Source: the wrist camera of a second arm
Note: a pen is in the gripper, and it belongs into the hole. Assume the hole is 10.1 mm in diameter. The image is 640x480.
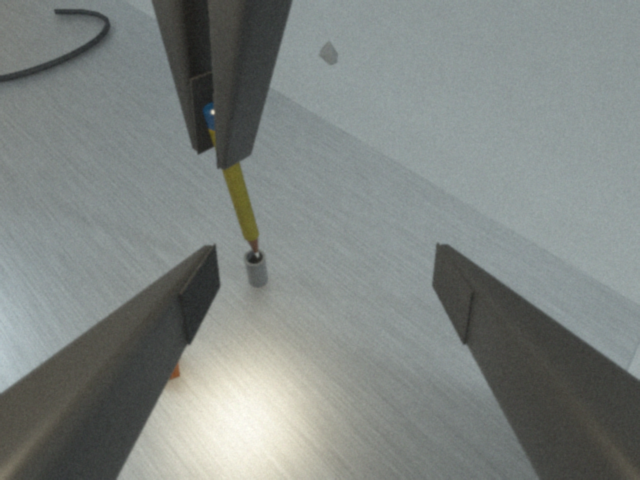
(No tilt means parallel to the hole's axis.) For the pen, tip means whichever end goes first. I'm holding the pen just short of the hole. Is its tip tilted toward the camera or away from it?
Toward the camera.

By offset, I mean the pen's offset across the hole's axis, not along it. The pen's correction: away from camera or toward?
Away from the camera.

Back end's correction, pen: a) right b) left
a

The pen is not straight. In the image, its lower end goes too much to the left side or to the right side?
right

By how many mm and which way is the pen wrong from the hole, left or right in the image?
2 mm right

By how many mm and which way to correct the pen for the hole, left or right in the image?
2 mm left
